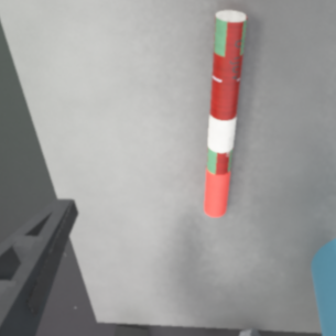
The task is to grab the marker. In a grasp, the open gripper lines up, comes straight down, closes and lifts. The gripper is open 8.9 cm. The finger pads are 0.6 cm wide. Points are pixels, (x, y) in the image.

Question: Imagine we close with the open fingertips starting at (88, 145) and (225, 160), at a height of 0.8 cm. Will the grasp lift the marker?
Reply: No.
